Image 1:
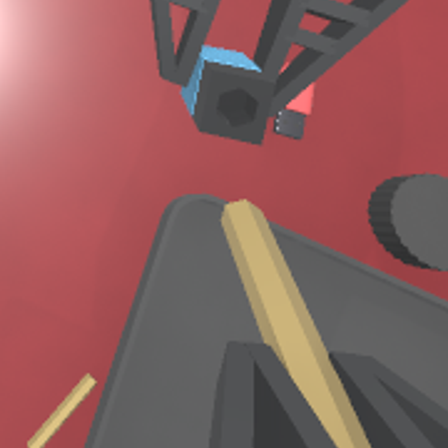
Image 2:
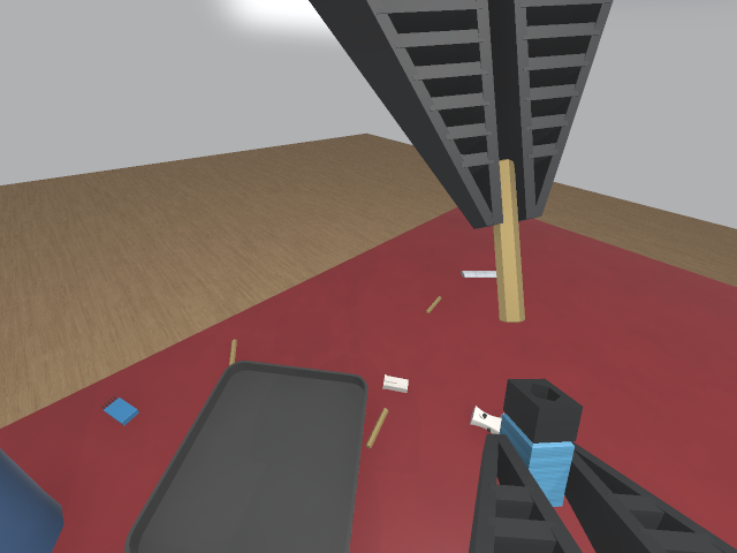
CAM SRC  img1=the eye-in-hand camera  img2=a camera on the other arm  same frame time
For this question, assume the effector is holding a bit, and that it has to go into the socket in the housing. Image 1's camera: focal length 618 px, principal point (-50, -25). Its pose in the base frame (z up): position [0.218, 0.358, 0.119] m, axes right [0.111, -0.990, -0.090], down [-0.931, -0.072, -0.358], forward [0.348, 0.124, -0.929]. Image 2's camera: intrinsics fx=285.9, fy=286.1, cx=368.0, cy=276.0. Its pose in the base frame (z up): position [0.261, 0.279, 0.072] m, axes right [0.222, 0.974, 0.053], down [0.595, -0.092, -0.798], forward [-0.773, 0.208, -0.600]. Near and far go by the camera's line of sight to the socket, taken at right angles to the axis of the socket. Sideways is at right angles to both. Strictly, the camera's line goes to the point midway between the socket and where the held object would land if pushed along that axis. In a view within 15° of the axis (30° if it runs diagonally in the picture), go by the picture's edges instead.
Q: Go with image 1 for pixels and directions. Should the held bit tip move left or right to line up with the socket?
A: right
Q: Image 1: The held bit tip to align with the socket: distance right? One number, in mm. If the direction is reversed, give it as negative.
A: 7
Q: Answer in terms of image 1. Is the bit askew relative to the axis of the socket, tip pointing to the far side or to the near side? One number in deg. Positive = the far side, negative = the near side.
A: -12
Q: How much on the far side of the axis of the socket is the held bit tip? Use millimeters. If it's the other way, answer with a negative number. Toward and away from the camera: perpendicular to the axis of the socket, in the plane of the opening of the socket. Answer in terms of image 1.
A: 10
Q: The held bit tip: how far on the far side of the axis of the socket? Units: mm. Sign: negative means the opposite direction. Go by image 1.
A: 10
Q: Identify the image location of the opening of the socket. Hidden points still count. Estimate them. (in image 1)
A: (236, 107)
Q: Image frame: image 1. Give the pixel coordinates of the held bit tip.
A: (240, 214)
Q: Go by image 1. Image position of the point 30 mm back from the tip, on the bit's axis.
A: (327, 426)
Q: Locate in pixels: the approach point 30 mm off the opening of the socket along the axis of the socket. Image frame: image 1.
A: (297, 187)
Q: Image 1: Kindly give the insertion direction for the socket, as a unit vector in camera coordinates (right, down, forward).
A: [0.24, -0.08, 0.97]
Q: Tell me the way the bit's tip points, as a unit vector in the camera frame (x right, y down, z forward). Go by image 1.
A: [0.17, -0.29, 0.94]
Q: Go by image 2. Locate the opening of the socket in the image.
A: (542, 391)
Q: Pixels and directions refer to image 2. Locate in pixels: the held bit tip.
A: (512, 321)
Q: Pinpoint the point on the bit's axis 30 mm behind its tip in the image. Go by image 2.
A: (503, 197)
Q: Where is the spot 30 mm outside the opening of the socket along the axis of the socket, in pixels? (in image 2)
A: (568, 247)
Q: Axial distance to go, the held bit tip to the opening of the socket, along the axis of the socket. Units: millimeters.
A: 11 mm
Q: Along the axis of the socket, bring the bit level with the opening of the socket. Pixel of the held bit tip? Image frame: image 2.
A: (505, 364)
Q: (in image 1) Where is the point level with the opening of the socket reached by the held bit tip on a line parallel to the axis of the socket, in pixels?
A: (224, 182)
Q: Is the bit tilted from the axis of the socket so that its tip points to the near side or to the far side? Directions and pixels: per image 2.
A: near side
